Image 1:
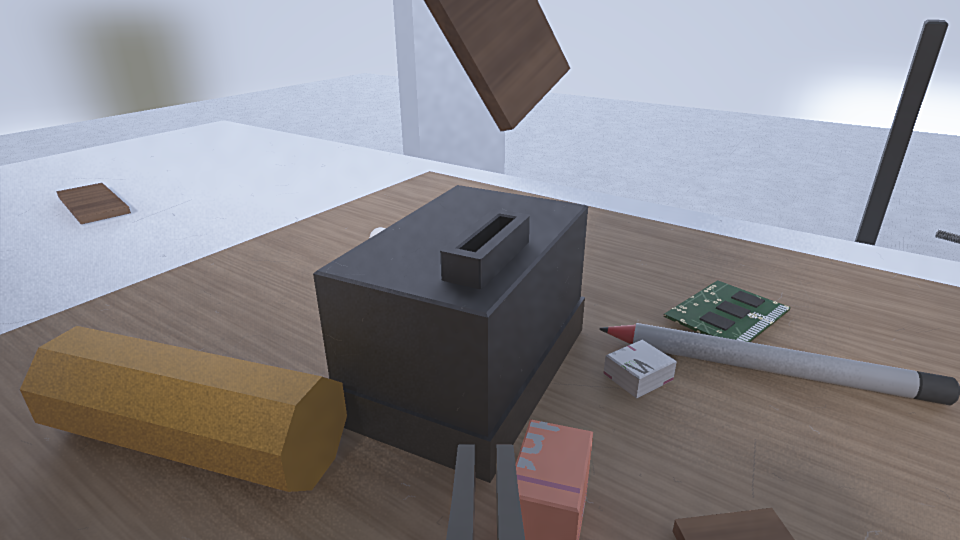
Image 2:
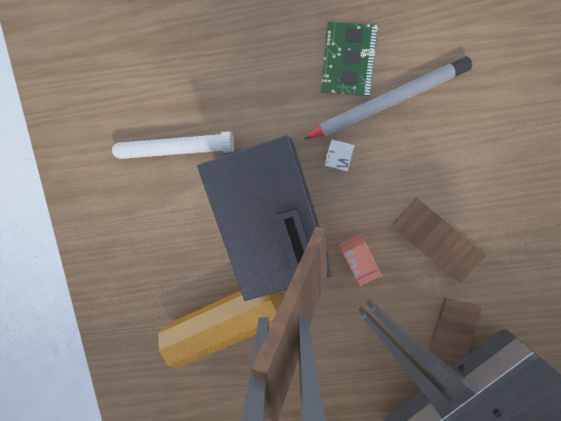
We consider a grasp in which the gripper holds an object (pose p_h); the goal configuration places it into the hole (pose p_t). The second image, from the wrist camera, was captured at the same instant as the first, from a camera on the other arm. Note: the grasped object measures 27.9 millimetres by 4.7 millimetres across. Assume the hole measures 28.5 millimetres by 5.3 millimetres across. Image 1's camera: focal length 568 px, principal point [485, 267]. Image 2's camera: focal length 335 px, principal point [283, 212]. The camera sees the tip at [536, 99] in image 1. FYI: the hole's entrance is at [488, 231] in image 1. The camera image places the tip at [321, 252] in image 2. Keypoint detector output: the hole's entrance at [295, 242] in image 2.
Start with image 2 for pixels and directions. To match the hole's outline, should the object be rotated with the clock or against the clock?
against
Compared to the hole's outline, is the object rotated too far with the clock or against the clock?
with
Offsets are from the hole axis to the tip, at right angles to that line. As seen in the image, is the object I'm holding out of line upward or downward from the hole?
upward
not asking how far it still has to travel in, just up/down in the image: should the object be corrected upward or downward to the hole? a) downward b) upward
a
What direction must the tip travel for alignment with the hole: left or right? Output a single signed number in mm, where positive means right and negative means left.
-13
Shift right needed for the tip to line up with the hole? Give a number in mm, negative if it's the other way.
-13
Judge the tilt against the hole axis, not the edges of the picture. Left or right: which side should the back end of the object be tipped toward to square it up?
Right
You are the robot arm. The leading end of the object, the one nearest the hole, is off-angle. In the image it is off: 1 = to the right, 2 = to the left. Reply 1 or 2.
1
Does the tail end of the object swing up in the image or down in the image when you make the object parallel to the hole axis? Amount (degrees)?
25° up
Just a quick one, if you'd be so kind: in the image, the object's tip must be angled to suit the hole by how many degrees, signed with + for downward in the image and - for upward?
+25°
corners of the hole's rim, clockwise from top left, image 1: [457, 247], [499, 214], [515, 216], [474, 251]
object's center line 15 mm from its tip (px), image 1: [509, 47]
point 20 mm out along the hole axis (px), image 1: [488, 166]
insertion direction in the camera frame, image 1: [0.00, 0.89, 0.45]
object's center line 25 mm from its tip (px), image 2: [306, 291]
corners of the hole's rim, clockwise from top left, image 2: [283, 220], [292, 217], [307, 263], [298, 266]
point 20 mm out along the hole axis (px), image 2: [294, 251]
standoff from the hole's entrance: 39 mm
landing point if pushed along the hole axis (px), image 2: [317, 233]
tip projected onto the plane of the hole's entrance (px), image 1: [531, 237]
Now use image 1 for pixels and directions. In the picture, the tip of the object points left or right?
right
